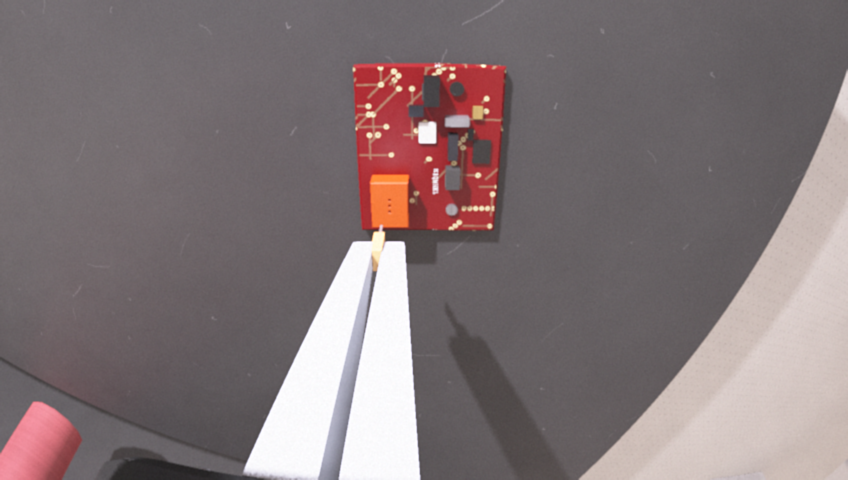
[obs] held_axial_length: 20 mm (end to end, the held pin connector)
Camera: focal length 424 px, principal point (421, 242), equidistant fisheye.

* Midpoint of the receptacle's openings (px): (389, 206)
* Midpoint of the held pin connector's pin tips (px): (381, 232)
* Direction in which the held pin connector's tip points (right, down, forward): [0.00, -0.50, 0.86]
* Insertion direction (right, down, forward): [0.00, -0.50, 0.86]

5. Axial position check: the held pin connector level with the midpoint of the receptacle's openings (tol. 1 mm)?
No
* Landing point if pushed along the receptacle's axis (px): (384, 214)

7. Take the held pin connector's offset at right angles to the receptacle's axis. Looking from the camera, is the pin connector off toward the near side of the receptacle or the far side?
Far side

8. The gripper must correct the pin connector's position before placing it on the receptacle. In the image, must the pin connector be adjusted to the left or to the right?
To the right

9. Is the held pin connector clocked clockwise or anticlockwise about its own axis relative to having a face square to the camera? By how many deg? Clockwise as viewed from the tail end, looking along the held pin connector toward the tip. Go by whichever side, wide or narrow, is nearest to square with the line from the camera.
Anticlockwise, 11 degrees

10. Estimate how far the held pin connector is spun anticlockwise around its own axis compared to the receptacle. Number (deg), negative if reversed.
0

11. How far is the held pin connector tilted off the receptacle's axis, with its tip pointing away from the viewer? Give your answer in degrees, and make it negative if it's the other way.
0
